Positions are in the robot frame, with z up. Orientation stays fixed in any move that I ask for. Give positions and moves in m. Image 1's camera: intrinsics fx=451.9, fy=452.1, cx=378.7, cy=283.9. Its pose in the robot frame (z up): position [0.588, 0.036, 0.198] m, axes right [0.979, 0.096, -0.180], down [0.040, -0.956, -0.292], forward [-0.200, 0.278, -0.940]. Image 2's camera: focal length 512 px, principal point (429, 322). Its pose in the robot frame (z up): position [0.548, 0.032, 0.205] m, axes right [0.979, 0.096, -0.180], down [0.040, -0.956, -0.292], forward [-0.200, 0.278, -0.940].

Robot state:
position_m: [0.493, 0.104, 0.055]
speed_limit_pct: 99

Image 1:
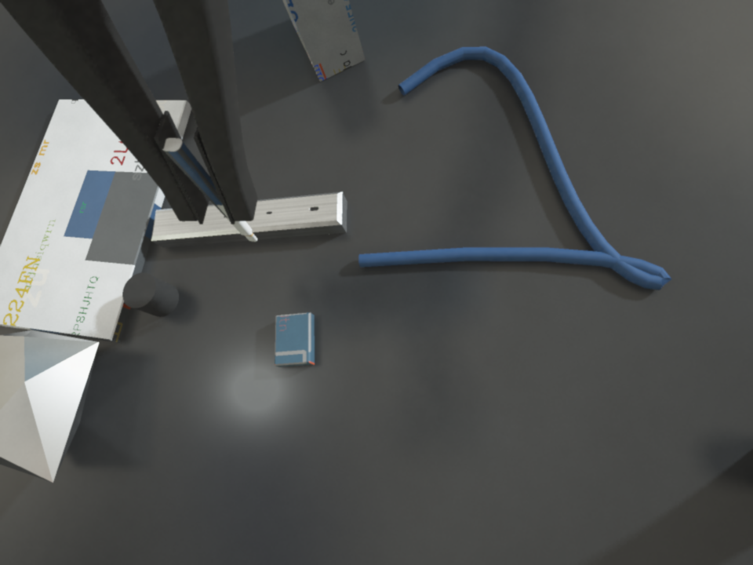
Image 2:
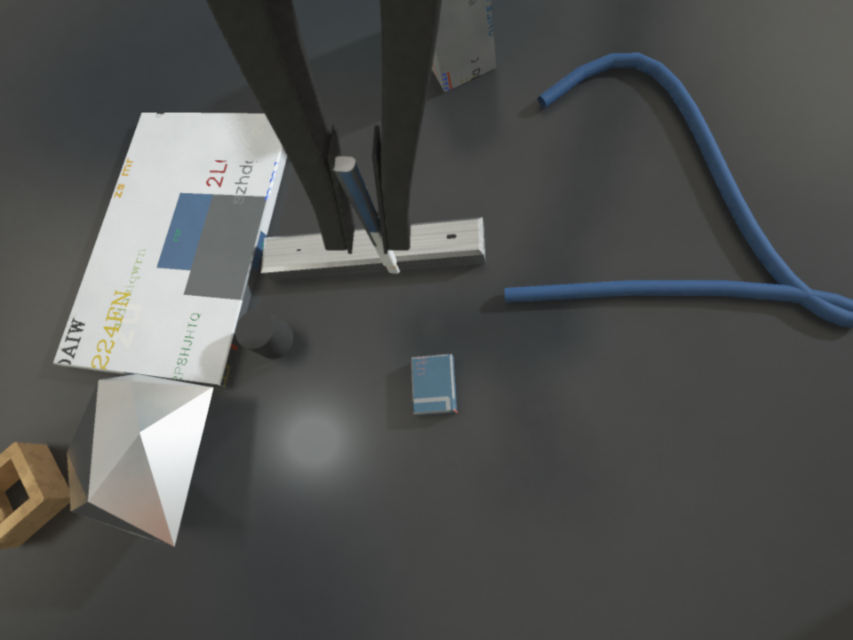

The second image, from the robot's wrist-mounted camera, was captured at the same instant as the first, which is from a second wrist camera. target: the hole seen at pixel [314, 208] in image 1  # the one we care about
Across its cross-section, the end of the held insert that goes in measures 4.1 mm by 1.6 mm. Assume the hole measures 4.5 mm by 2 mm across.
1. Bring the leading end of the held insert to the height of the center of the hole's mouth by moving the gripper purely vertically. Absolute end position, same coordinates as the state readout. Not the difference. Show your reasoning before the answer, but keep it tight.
Now at [0.493, 0.104, 0.055]
Move by [0.000, 0.000, -0.022]
x: 0.493 + 0.000 = 0.493
y: 0.104 + 0.000 = 0.104
z: 0.055 - 0.022 = 0.033
Answer: [0.493, 0.104, 0.033]

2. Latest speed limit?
99%

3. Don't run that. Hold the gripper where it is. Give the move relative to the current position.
[0.000, 0.000, 0.000]
